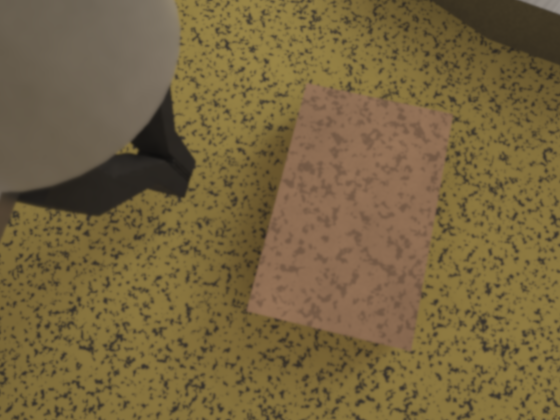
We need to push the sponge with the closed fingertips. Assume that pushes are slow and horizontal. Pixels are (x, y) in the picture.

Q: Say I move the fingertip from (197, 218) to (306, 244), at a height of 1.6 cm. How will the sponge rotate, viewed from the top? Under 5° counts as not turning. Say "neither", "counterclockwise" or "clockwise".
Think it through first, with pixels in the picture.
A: In the picture, it goes mostly right.
The center of mass is at (352, 214).
The push's line passes below the center of mass.
Pushing right, below the center of mass, turns it counterclockwise.
Answer: counterclockwise
